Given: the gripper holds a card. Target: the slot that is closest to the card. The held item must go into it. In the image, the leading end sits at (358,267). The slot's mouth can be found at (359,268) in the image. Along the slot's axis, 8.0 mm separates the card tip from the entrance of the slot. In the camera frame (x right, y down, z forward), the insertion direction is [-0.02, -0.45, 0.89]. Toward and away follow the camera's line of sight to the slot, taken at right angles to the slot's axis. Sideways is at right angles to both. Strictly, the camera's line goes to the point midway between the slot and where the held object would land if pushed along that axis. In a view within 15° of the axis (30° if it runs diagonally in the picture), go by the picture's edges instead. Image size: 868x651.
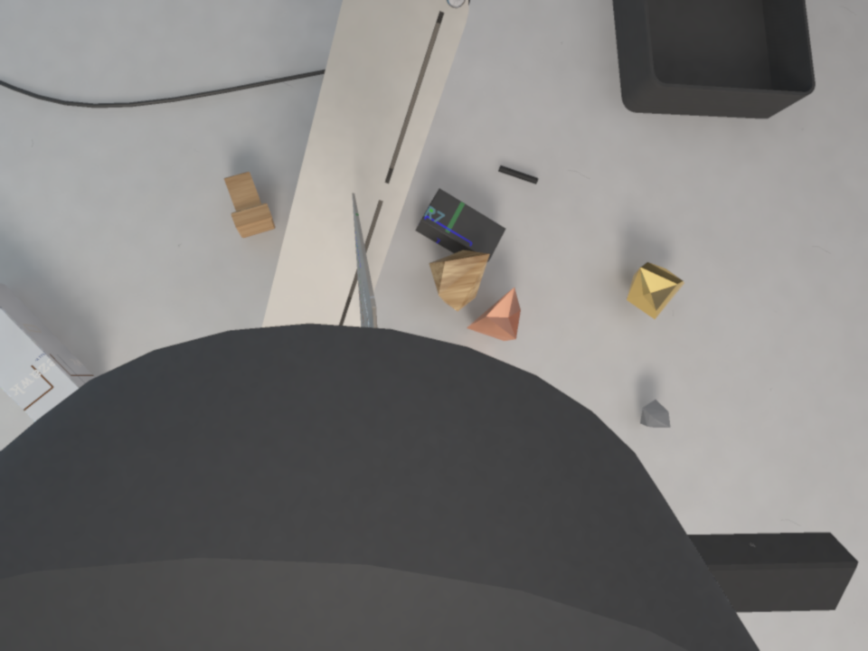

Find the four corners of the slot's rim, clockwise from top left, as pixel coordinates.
(378,201), (382,203), (341,328), (337,327)

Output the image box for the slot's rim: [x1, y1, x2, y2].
[337, 201, 382, 328]

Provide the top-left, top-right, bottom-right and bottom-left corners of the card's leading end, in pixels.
(352,197), (354,196), (363,329), (361,329)

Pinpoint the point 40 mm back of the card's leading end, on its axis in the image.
(365,319)

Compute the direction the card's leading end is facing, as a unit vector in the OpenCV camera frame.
[-0.18, -0.49, 0.85]

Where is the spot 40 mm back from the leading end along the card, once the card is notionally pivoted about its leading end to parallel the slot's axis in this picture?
(343,312)

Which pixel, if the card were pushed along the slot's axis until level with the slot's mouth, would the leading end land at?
(360,260)

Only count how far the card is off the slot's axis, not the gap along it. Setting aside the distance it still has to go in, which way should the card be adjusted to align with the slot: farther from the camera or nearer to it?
Farther

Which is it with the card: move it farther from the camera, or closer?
Move it farther from the camera, 3.3 mm.

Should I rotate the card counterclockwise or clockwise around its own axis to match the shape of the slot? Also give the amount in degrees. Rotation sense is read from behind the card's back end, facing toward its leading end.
Clockwise, 20 degrees

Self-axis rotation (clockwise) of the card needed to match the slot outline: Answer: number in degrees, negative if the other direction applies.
20
